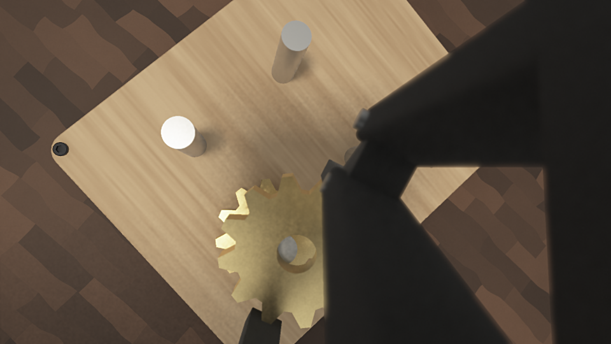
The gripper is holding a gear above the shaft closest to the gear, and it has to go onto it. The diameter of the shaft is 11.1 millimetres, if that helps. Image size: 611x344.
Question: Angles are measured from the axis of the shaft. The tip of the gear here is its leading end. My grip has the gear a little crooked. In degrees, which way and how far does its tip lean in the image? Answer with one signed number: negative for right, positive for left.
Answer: -9°
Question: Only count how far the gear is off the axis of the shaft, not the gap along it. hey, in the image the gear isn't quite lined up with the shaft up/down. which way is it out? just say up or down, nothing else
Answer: up
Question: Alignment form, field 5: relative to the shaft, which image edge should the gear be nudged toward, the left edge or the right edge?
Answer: Left edge
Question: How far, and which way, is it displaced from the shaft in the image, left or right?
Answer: 5 mm right
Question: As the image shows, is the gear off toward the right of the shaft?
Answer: Yes
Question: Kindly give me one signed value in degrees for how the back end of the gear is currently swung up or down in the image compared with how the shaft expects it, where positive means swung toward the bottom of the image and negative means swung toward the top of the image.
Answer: +10°
